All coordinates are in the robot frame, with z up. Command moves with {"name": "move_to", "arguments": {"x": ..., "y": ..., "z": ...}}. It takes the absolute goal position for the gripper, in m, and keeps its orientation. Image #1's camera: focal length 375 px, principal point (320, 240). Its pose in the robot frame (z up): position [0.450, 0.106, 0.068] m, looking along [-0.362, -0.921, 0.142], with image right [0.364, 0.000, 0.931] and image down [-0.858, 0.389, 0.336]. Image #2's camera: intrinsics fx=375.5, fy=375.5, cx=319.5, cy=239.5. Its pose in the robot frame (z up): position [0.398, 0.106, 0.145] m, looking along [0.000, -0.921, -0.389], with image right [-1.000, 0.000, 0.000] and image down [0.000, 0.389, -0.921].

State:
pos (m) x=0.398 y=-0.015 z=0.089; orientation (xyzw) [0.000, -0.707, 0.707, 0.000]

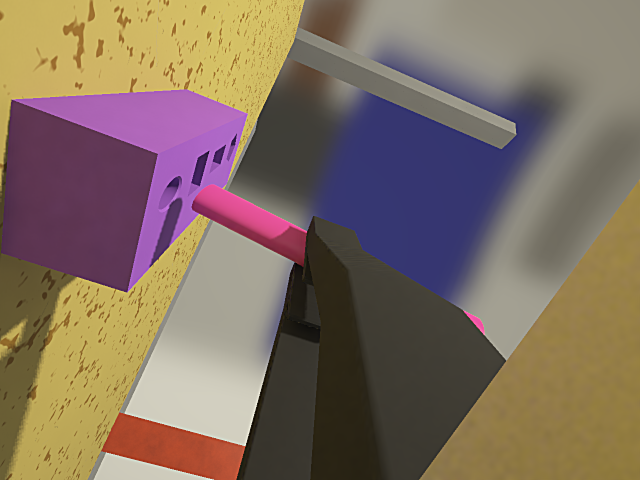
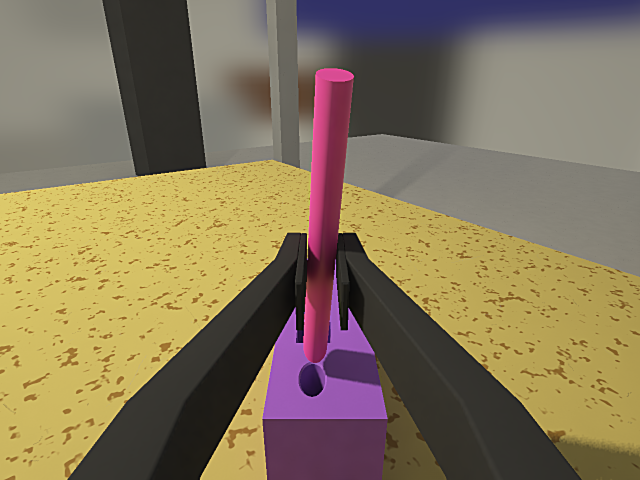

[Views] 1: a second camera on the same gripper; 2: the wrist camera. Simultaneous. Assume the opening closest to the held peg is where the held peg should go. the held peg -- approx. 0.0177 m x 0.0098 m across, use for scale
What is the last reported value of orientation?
[0.000, -0.707, 0.707, 0.000]
